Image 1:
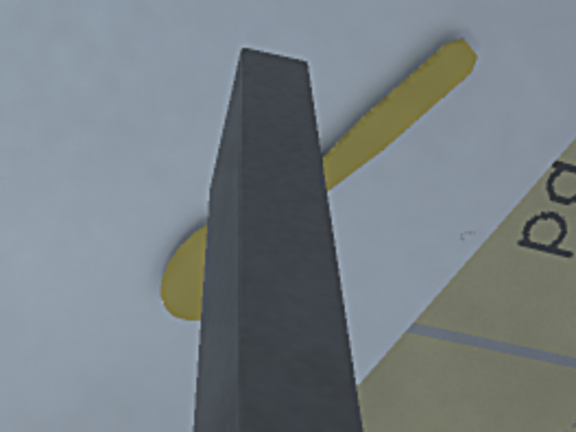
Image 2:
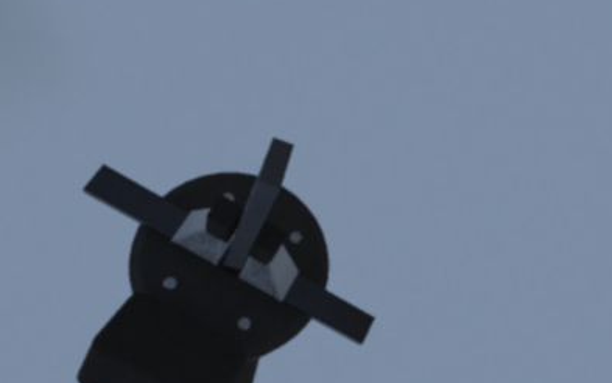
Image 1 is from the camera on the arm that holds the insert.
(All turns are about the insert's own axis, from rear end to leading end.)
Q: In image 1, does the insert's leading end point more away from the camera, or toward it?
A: Away

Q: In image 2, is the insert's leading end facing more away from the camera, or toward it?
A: Toward

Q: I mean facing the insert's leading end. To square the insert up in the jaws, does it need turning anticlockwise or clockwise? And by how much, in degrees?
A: Clockwise, 14°
